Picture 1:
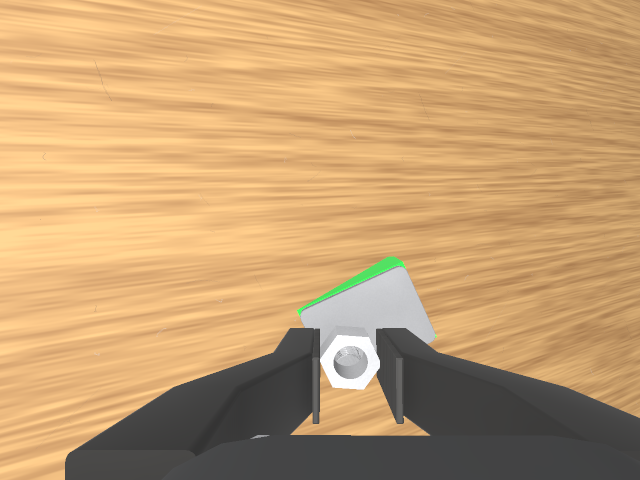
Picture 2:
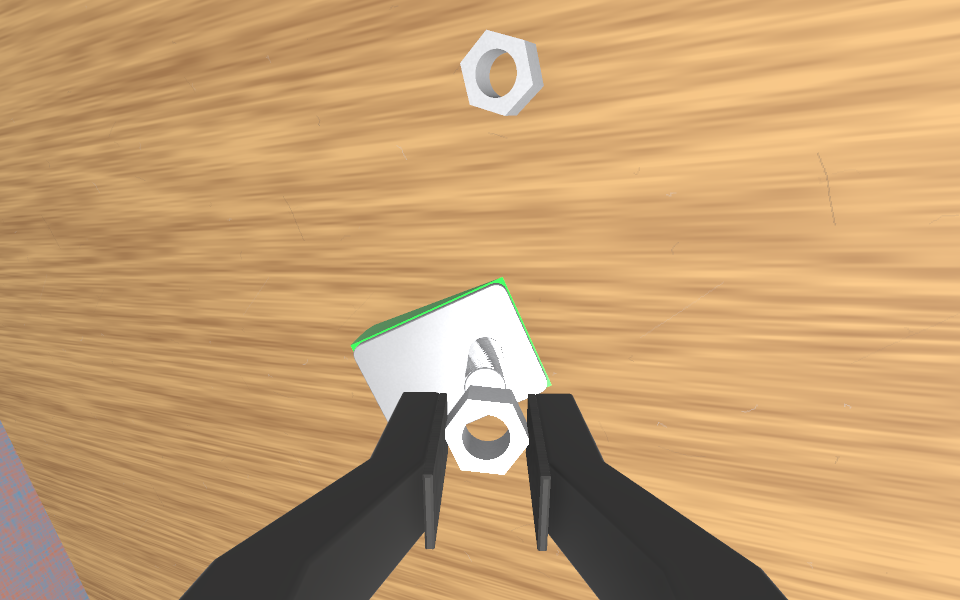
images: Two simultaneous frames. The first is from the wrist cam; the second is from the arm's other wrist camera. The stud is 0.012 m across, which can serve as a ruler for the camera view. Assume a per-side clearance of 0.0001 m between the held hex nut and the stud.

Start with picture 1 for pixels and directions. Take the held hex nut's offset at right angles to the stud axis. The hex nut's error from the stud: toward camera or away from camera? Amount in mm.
Toward camera, 8.3 mm.
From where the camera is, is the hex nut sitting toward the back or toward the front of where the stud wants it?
front
